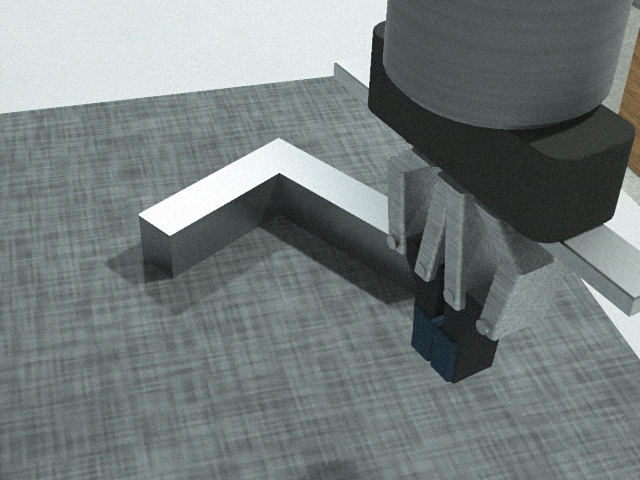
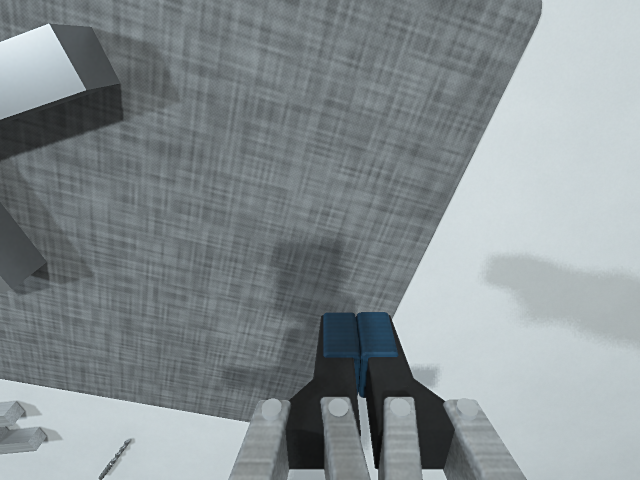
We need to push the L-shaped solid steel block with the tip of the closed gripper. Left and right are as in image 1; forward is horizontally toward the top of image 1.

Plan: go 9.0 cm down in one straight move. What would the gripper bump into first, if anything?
The table
